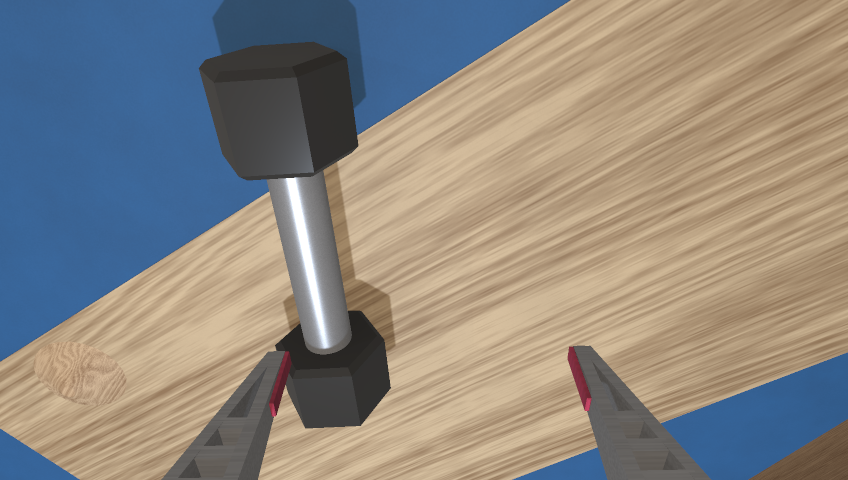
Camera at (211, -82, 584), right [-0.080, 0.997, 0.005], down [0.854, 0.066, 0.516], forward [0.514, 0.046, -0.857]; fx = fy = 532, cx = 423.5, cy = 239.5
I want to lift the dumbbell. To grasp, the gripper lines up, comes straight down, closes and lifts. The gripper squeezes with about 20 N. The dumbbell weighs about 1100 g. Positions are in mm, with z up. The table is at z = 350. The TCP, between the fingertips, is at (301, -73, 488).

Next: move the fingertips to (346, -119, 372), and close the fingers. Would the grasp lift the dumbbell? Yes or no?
Yes
